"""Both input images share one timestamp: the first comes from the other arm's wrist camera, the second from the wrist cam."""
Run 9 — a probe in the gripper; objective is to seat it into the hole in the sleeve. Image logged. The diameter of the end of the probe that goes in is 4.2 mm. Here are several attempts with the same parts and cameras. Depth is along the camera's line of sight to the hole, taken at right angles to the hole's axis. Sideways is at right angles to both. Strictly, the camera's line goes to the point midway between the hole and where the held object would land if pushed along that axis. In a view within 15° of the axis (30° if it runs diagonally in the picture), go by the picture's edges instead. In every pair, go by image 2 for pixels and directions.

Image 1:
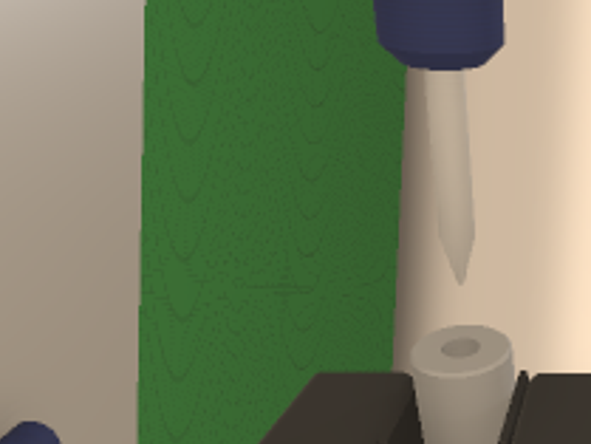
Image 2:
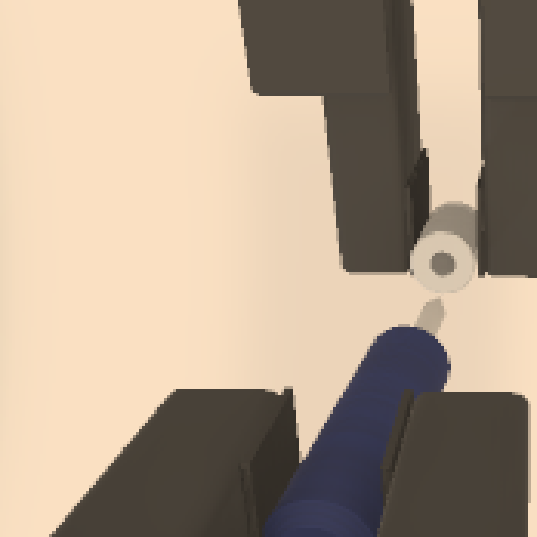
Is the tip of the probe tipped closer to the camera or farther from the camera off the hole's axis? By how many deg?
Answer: Closer, 1.3°
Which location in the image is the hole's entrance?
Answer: (442, 264)
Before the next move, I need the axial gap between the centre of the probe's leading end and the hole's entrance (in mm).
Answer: 6 mm

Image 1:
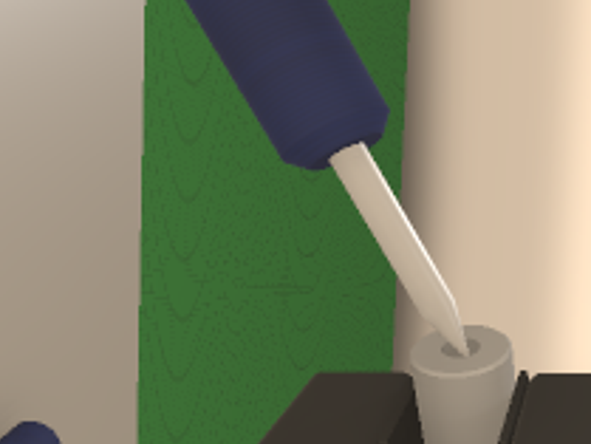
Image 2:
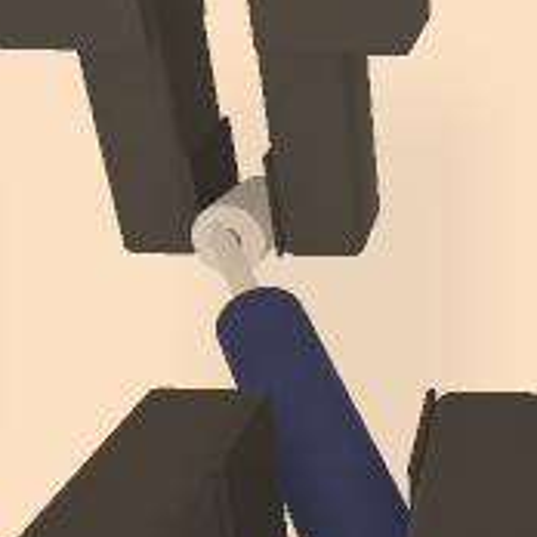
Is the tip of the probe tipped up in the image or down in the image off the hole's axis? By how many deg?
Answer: Up, 18.1°
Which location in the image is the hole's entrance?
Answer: (227, 241)
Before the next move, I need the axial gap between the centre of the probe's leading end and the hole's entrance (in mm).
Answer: 1 mm

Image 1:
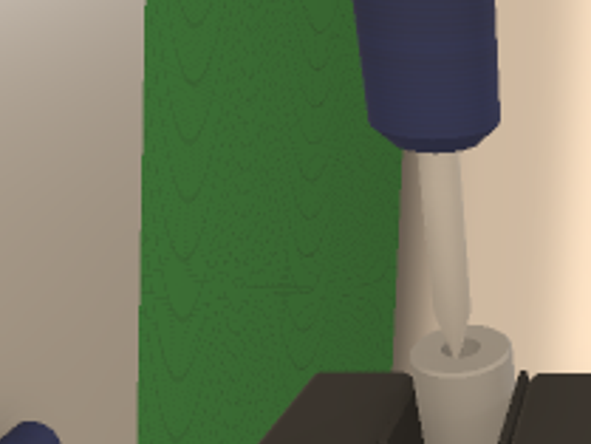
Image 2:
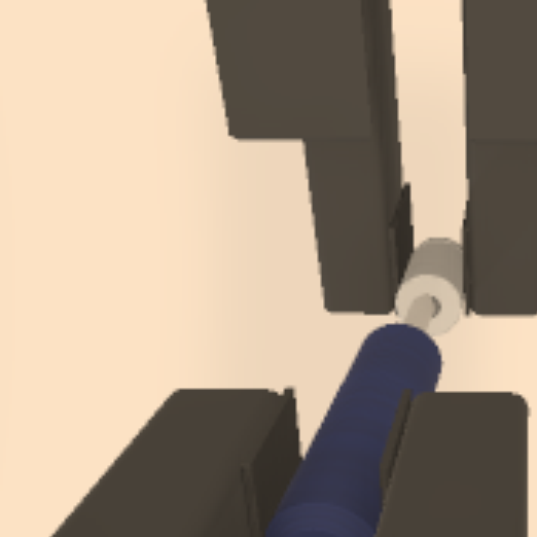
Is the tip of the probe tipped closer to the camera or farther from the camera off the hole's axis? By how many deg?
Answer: Closer, 0.7°
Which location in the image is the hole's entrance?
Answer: (428, 306)
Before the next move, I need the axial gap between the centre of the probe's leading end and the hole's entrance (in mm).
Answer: 0 mm

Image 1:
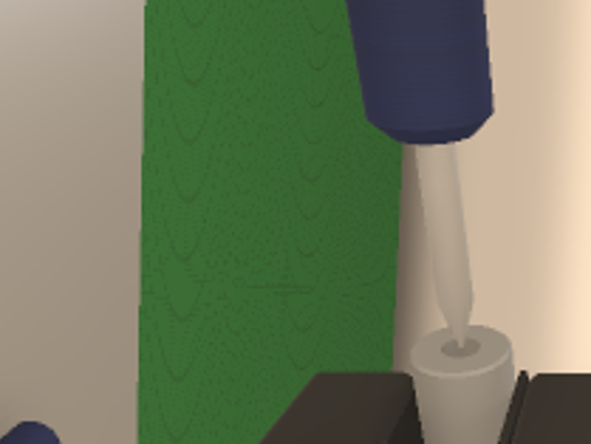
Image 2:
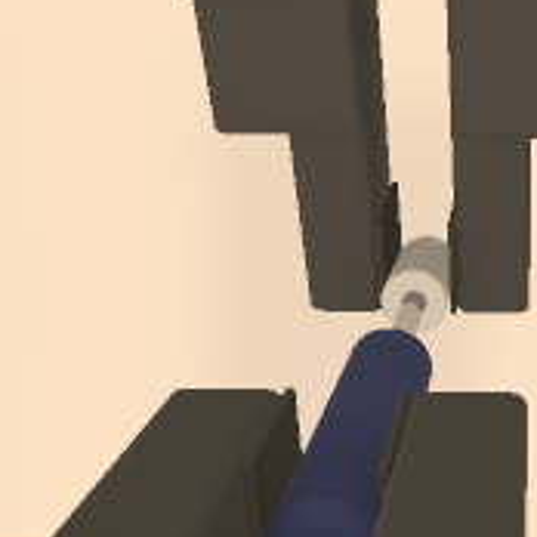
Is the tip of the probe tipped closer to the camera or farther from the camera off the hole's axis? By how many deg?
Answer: 0.0°
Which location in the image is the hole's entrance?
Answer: (414, 302)
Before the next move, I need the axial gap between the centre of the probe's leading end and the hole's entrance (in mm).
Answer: 0 mm

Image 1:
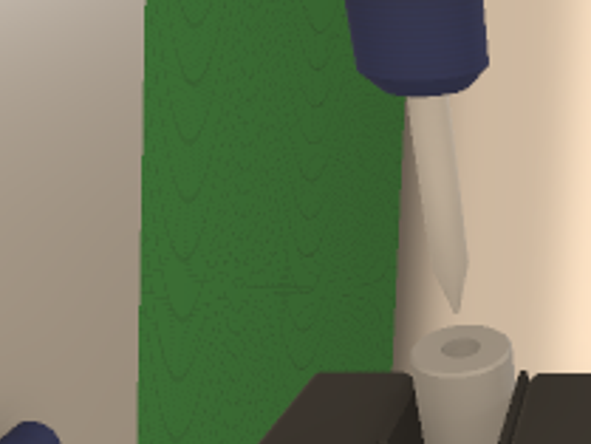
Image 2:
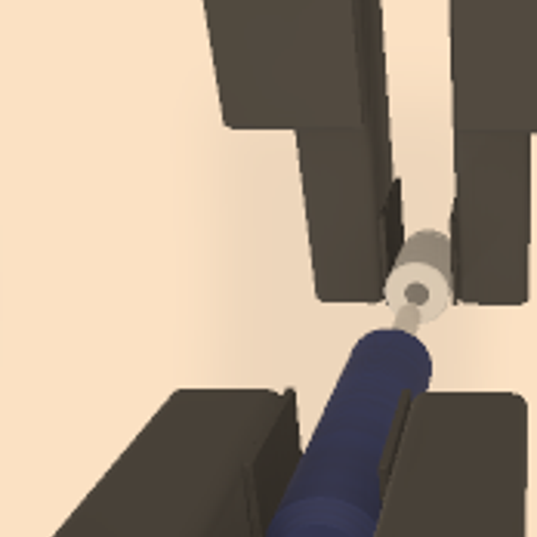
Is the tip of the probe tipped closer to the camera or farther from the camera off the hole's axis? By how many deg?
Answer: 0.0°
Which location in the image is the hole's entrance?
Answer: (416, 294)
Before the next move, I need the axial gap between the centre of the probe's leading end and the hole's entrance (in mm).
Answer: 5 mm

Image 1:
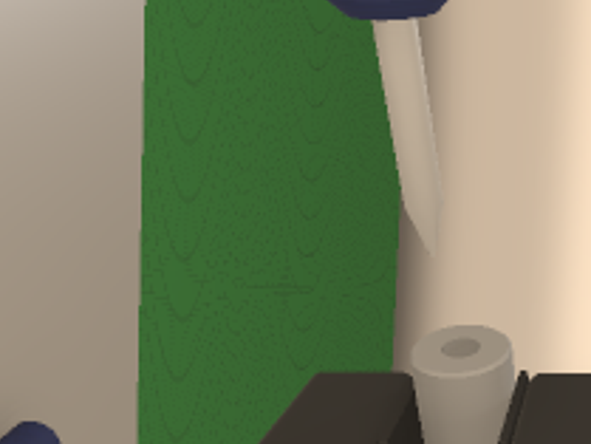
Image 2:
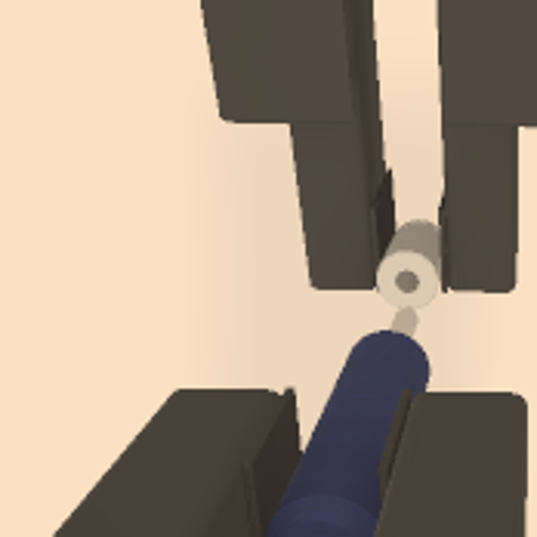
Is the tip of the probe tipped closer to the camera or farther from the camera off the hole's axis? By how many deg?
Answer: Farther, 1.4°
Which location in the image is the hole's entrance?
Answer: (407, 281)
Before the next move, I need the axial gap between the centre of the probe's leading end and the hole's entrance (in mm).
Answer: 12 mm
